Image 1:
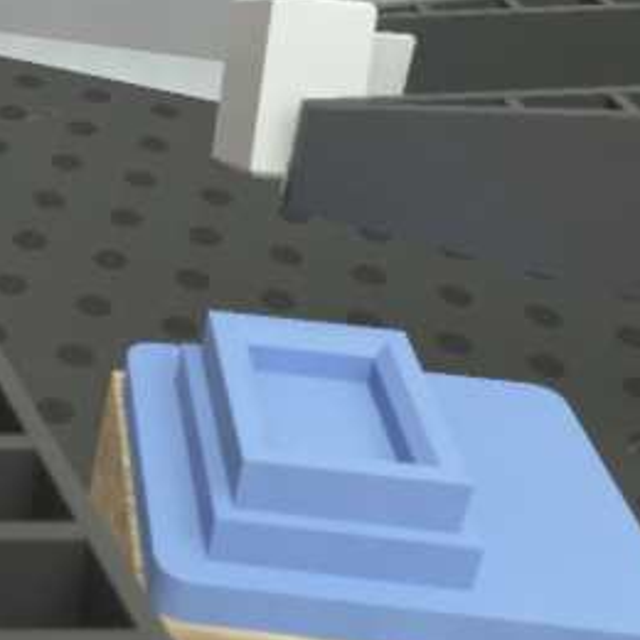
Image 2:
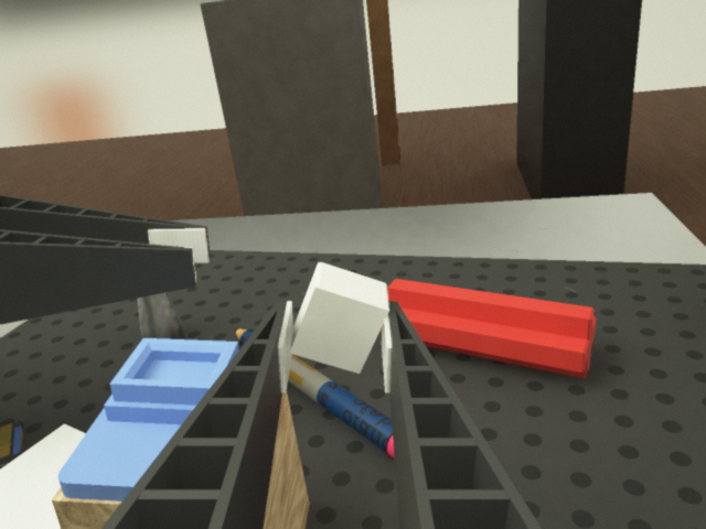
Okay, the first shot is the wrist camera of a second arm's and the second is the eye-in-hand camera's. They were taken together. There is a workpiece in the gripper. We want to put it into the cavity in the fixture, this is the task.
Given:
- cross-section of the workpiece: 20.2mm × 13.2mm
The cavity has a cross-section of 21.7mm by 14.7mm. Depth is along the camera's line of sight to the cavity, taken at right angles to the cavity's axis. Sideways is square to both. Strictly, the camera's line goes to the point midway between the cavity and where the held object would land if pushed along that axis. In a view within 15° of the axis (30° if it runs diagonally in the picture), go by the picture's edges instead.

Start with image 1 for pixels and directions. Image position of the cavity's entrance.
(330, 390)
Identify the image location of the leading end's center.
(278, 174)
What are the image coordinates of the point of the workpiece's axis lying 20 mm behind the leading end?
(298, 25)
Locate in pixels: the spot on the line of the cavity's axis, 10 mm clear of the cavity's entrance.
(349, 312)
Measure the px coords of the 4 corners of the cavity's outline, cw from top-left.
(248, 332), (376, 346), (421, 456), (278, 440)
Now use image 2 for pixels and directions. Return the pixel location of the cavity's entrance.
(177, 361)
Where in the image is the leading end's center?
(325, 351)
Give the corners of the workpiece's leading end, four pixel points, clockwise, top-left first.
(295, 330), (355, 348), (355, 373), (291, 354)
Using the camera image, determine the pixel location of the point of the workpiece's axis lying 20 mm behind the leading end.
(349, 294)
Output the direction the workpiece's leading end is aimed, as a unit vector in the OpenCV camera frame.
[-0.35, 0.83, 0.44]
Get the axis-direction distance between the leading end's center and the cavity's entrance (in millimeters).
5.9 mm
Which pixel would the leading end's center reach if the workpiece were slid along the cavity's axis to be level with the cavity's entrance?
(325, 368)
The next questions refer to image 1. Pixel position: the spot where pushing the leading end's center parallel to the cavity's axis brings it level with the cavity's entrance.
(269, 213)
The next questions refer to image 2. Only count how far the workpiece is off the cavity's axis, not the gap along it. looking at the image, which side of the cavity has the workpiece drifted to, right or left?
right
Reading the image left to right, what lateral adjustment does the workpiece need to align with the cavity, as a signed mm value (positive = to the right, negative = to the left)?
-41.9 mm
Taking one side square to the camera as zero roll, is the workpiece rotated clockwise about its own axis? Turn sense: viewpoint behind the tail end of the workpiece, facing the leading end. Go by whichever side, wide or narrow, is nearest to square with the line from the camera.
no
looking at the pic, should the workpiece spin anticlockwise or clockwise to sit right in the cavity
clockwise
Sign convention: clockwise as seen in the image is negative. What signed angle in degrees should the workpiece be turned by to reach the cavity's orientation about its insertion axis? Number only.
-4
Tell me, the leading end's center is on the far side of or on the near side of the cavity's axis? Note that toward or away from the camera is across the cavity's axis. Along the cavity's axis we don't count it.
near side
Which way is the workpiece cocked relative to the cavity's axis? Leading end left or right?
left
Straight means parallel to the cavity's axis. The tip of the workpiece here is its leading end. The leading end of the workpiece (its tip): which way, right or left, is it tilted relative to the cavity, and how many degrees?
Left, 19°
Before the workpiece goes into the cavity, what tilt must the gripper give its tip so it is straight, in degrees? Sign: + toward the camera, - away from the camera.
+7°
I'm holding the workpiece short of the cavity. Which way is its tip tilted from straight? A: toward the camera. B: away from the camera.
B
